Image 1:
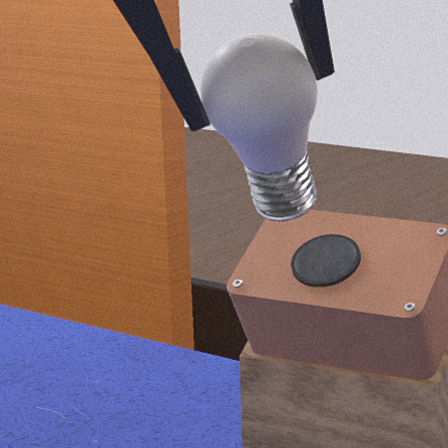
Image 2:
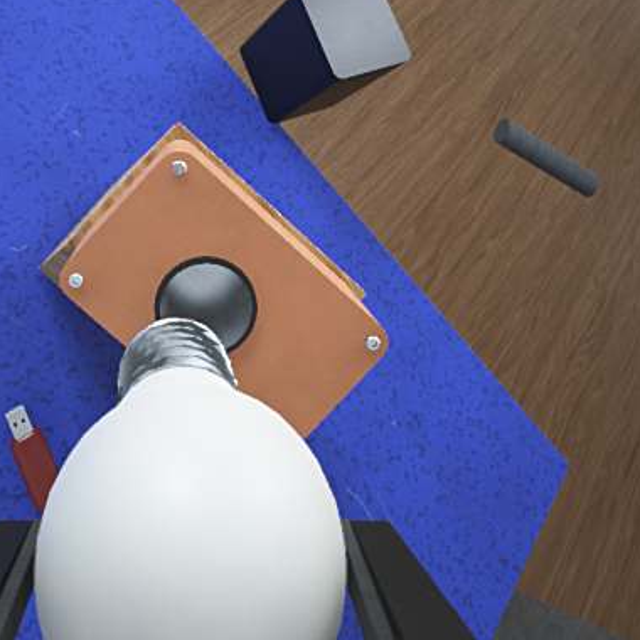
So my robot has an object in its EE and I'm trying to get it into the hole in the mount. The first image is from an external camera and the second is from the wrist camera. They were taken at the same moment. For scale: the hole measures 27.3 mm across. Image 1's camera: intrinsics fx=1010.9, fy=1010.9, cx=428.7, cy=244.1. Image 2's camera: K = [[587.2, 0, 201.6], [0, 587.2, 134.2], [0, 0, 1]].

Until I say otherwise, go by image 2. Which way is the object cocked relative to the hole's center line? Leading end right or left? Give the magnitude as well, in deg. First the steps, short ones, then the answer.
Leading end at (174, 368)
50 mm back along its center line: (189, 527)
If it were straight, that would be at (170, 528)
The difference has a component of 19.1 px right
At about 6.77 px/mm, that's 19.1 / 6.77 = 2.8 mm
Its tail end leans asin(2.8 / 50) = 3° that way, so its leading end points left
Answer: Left, 3°
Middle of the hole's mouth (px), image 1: (325, 258)
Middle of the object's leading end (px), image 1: (286, 202)
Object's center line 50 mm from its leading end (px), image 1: (261, 100)
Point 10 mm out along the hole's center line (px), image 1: (320, 241)
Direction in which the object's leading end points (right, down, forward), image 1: [0.09, 0.74, 0.67]
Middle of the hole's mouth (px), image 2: (206, 308)
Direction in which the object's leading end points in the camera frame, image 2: [-0.09, -0.07, 0.99]
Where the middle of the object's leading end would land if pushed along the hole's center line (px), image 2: (176, 309)
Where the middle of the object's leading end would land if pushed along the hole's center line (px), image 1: (306, 266)
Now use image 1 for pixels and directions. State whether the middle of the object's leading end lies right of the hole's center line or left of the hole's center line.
Left
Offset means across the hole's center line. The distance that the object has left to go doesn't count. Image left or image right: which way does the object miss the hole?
Image left
